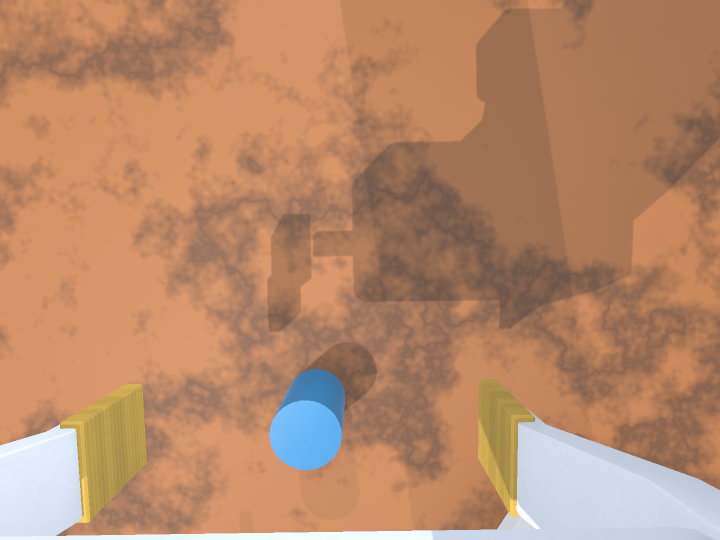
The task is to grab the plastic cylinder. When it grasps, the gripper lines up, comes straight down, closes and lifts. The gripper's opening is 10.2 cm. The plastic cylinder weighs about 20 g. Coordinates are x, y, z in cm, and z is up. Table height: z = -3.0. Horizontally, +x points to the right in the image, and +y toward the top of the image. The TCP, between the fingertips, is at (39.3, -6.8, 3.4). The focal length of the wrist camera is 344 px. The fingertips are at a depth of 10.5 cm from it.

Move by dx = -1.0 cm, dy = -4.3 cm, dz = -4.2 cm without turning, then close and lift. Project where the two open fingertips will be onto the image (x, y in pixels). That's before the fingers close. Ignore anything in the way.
(186, 470) and (419, 466)

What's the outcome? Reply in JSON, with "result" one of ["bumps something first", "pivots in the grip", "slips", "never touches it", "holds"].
{"result": "slips"}
